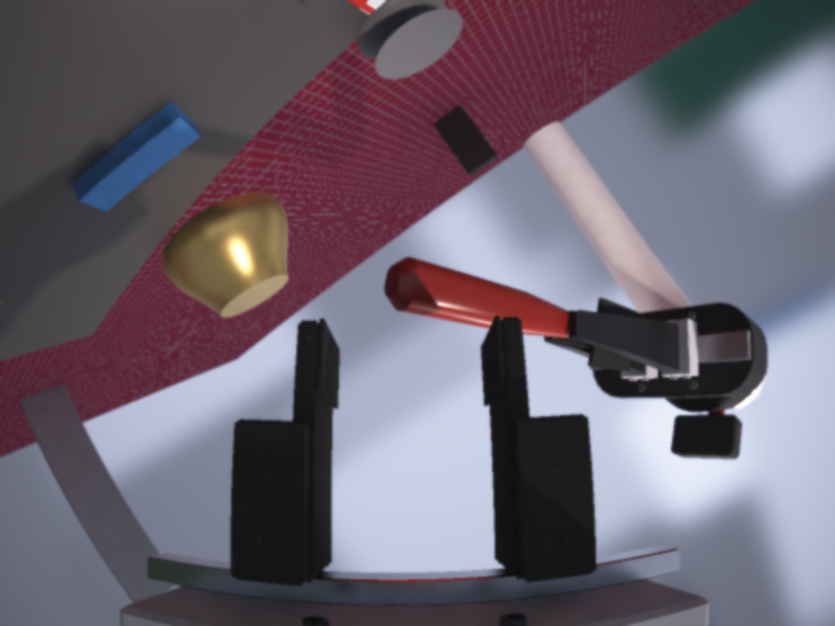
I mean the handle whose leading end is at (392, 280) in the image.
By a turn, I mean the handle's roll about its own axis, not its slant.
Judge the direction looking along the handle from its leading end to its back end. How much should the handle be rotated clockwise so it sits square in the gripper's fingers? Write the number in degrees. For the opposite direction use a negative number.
-12
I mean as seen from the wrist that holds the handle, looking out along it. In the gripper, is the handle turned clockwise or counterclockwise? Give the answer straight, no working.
Counterclockwise
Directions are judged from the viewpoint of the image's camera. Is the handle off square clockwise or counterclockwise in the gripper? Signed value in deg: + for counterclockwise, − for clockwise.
-12
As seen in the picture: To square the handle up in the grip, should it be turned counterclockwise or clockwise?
Counterclockwise
